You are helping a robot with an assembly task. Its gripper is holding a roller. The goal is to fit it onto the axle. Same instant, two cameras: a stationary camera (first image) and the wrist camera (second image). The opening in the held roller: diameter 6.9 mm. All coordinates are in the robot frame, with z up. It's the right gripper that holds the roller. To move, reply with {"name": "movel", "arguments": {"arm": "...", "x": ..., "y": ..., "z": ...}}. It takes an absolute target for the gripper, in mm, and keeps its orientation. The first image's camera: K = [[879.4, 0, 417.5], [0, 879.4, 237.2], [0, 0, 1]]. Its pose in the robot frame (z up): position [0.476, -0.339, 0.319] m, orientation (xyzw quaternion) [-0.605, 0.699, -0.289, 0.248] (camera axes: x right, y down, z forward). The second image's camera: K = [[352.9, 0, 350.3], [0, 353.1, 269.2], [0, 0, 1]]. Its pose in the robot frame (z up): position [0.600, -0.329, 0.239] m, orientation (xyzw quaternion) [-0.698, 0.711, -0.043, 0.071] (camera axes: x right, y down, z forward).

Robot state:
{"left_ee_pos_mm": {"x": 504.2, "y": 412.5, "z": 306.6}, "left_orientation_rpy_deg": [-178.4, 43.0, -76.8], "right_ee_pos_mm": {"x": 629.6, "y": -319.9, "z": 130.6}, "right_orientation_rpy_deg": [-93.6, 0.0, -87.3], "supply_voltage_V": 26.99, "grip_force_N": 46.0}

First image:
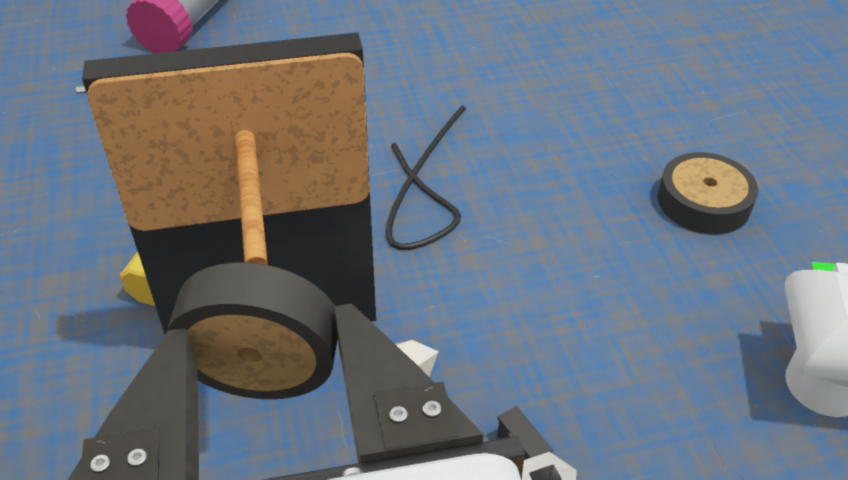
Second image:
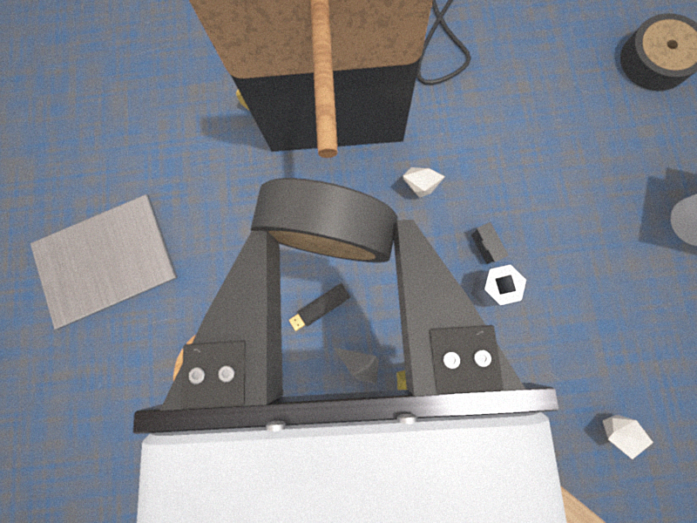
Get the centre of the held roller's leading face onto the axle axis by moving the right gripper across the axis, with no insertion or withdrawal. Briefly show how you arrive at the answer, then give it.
Now at {"x": 629.6, "y": -319.9, "z": 130.6}
Move by {"x": 0.0, "y": -0.3, "z": 1.4}
x: 629.6 + 0.0 = 629.6
y: -319.9 - 0.3 = -320.2
z: 130.6 + 1.4 = 132.0
=> {"name": "movel", "arguments": {"arm": "right", "x": 629.6, "y": -320.2, "z": 132.0}}
